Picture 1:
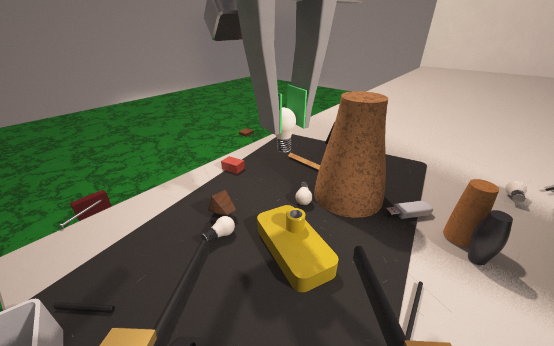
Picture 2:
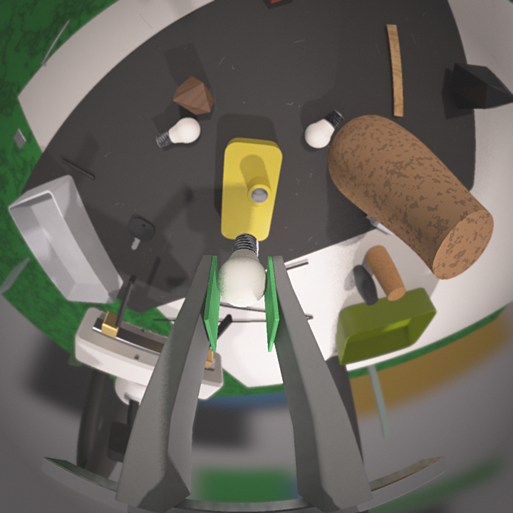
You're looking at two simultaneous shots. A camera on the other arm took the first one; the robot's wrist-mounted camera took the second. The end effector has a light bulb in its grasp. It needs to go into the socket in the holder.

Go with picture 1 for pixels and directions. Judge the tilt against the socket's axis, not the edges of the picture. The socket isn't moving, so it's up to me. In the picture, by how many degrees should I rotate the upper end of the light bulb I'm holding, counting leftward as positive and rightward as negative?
-3°
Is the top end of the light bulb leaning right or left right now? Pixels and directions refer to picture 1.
Left
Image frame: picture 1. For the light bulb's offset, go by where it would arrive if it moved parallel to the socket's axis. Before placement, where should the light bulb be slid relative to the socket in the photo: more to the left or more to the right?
It should be slid more to the right.
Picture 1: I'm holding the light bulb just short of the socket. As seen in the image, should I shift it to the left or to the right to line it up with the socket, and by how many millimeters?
To the right, 12 mm
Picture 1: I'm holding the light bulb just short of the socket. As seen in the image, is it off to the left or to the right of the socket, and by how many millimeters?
To the left, 12 mm
